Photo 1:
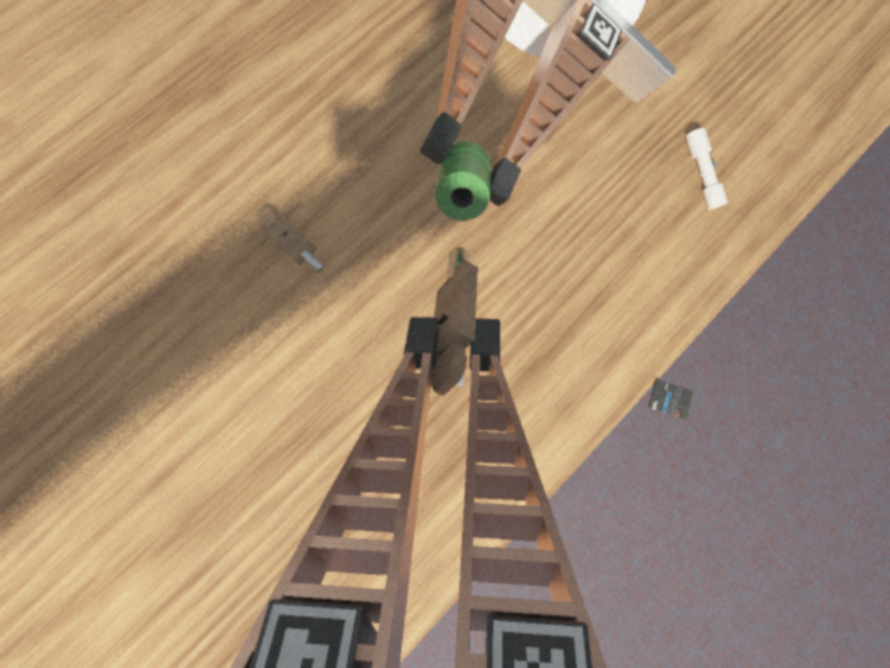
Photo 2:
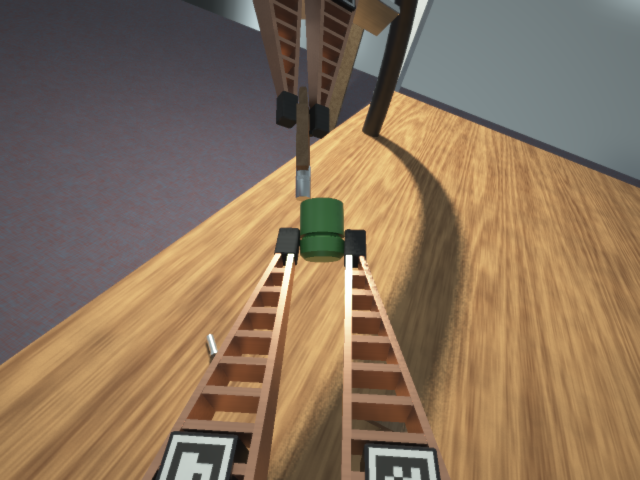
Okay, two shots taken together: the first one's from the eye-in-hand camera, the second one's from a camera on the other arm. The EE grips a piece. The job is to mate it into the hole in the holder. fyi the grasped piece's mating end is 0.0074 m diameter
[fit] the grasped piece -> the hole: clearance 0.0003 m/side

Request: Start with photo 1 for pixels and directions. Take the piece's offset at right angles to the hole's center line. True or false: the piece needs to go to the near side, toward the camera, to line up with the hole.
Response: True
